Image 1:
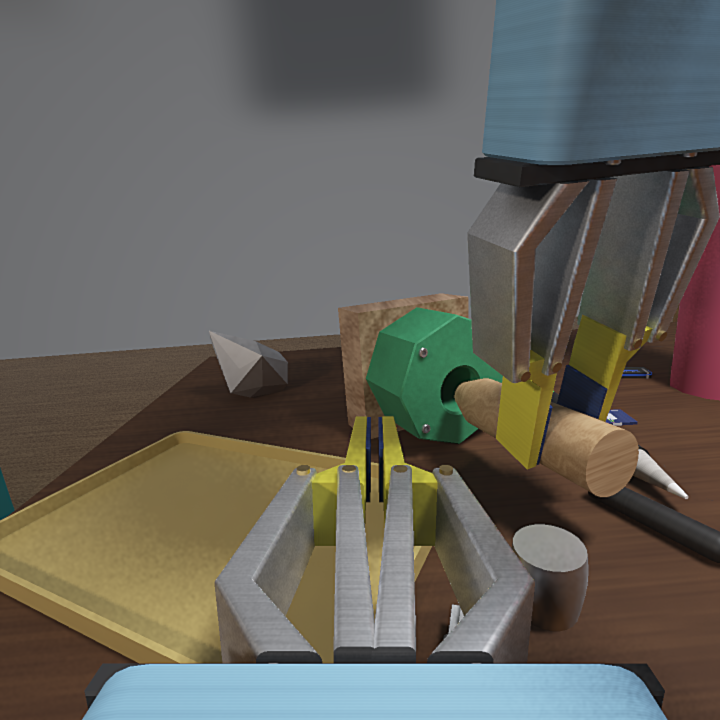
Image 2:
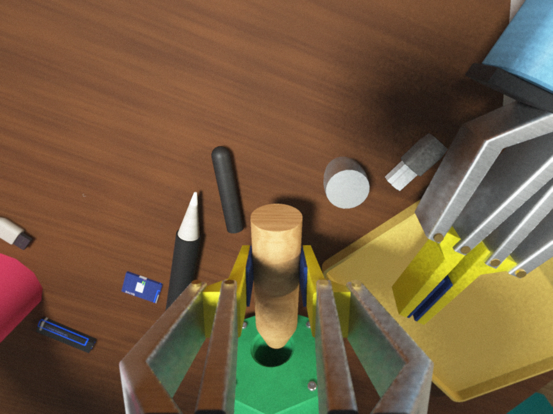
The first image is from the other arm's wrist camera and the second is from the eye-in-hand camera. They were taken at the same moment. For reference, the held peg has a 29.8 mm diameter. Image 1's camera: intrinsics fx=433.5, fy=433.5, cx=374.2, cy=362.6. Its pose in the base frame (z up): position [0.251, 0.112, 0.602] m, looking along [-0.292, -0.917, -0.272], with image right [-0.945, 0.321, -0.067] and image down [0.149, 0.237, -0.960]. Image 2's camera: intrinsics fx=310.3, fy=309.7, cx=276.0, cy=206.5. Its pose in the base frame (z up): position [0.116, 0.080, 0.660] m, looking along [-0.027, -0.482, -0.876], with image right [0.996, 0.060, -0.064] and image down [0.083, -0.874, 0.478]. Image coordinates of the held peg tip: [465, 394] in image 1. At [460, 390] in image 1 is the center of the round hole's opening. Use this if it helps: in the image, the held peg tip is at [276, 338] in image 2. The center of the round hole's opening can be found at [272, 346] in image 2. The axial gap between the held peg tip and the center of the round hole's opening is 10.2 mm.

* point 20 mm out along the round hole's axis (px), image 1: [481, 398]
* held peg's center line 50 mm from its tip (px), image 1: [518, 419]
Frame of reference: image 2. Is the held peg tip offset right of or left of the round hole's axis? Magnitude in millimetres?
right, 4 mm
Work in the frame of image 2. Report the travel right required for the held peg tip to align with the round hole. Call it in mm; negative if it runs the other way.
-4
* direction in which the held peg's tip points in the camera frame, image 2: [0.00, 0.86, 0.51]
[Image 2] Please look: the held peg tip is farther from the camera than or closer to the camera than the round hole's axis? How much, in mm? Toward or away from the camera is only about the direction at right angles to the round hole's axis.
closer, 2 mm
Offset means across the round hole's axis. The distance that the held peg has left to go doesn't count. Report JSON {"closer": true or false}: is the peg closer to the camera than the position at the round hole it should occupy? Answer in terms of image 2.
{"closer": true}
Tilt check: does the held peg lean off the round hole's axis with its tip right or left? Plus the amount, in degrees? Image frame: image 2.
left, 5°
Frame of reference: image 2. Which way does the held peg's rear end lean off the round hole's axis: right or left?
right
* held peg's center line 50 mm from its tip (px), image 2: [276, 290]
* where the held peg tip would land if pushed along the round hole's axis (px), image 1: [455, 390]
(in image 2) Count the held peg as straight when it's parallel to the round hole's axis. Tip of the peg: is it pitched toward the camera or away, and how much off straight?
Away, 3°
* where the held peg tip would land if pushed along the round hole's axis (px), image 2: [277, 347]
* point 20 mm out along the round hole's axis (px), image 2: [269, 328]
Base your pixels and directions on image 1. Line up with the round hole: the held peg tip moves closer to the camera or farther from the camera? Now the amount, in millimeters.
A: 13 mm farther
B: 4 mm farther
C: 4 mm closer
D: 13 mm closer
B
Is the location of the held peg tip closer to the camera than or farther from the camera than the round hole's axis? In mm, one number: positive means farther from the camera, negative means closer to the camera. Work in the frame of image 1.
-4
